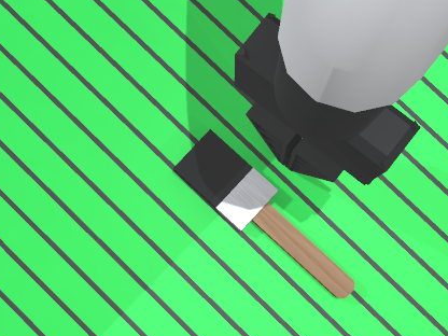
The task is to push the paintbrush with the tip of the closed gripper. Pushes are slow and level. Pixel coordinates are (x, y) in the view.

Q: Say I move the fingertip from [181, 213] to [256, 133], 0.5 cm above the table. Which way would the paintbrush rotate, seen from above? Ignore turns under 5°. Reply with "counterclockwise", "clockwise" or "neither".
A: clockwise
